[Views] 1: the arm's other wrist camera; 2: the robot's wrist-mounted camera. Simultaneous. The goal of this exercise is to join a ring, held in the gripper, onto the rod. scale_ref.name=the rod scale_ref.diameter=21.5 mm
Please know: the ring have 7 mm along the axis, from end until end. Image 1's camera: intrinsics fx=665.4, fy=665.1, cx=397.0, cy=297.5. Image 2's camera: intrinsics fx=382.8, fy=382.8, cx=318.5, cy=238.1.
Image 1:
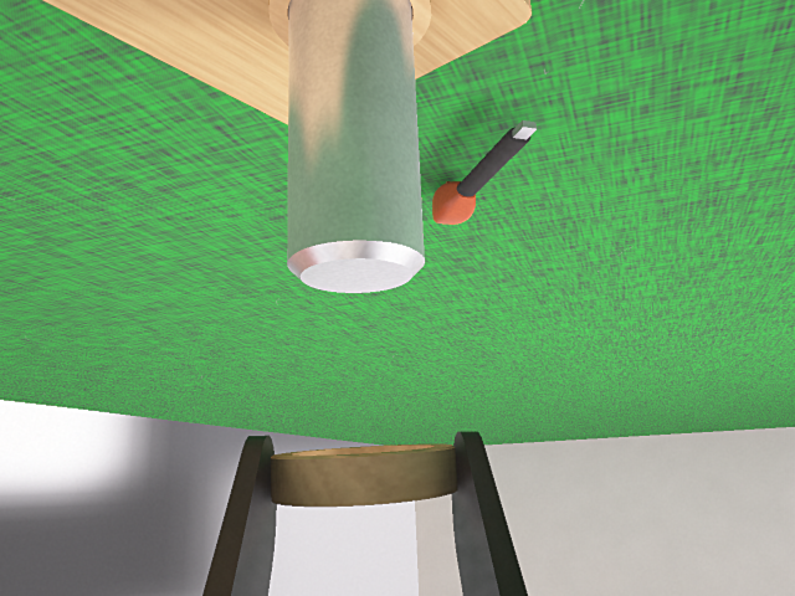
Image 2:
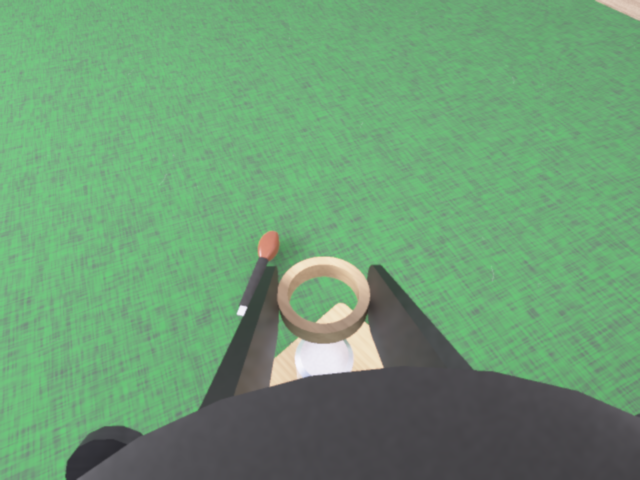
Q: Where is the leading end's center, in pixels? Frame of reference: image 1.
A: (363, 449)

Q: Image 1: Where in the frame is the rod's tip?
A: (356, 277)

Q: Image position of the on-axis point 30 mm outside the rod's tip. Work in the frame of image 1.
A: (361, 475)

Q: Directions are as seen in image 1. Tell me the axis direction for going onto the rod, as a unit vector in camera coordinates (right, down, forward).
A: [-0.04, -0.96, 0.27]

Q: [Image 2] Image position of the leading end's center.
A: (323, 304)

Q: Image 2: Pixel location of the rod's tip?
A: (324, 354)

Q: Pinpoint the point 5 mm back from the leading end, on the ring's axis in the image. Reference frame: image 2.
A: (323, 294)

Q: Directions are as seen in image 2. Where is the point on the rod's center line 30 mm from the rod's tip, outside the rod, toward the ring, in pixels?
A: (325, 317)

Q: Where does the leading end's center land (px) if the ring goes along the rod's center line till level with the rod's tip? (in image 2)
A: (322, 337)

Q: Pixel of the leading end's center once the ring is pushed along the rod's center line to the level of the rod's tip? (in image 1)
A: (359, 289)

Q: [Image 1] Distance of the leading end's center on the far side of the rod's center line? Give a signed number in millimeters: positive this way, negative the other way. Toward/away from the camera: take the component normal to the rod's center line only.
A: 6.6

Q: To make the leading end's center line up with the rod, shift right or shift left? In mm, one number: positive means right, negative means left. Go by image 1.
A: -0.4

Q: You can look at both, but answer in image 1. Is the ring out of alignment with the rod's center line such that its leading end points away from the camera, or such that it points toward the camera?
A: toward

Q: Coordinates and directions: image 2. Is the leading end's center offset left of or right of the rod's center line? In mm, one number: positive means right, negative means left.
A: -0.9

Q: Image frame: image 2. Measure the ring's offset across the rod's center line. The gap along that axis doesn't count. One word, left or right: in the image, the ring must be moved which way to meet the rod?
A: right
